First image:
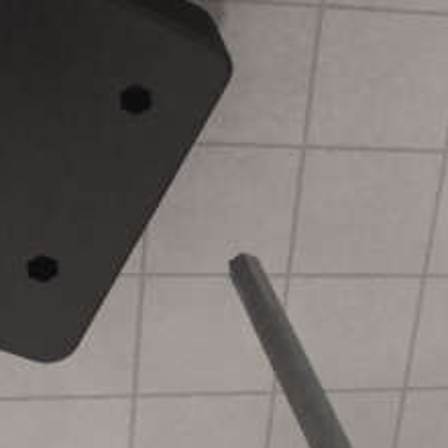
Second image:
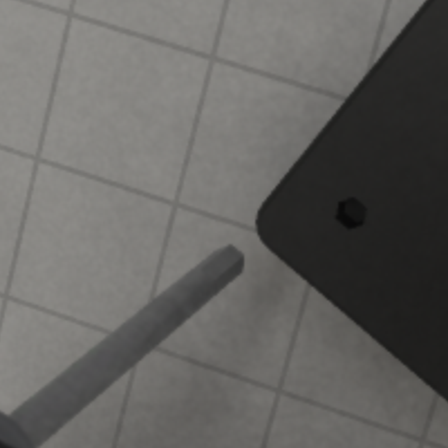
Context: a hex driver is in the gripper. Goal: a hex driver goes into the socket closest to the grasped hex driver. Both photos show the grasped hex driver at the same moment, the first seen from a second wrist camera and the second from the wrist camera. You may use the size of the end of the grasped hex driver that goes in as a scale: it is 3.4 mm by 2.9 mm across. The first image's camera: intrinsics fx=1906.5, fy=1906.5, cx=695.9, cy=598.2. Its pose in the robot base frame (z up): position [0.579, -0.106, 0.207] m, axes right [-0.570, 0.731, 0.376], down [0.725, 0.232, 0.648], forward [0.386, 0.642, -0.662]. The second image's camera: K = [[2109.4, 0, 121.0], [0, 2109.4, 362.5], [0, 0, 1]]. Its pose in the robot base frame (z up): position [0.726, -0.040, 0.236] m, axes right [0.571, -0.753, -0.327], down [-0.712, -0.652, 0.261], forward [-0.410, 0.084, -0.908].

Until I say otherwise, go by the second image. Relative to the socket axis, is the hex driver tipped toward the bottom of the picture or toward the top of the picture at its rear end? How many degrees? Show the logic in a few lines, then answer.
Tip at (230, 260)
50 mm back along its center line: (31, 424)
If it were straight, that would be at (46, 402)
The difference has a component of 24.4 px toward the bottom of the picture
At about 12.46 px/mm, that's 24.4 / 12.46 = 2.0 mm
Its rear end leans asin(2.0 / 50) = 2° that way, so its tip points toward the top of the picture
=> 2° down
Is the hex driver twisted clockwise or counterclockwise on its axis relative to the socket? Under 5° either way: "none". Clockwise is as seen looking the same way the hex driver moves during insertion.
none
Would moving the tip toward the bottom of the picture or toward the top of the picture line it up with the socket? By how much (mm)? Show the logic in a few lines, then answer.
Tip at (230, 260), socket at (350, 213)
Gap along the axis ≈ 33.4 mm
Pushed straight in, it lands at (313, 195)
Its miss has a component of 15.3 px toward the top of the picture
Scale that way ≈ 8.77 px/mm
Offset = 15.3 / 8.77 = 1.7 mm
=> 1.7 mm down
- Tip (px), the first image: (243, 266)
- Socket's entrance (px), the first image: (135, 100)
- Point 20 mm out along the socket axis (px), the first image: (171, 191)
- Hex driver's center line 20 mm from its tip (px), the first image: (294, 372)
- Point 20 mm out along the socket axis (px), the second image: (306, 251)
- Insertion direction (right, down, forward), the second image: [0.33, -0.26, 0.91]
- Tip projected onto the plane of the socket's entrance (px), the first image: (177, 107)
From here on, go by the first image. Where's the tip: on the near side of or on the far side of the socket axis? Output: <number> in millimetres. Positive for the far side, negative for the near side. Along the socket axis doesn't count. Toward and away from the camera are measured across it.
2.4
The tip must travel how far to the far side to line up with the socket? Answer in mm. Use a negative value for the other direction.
-2.4
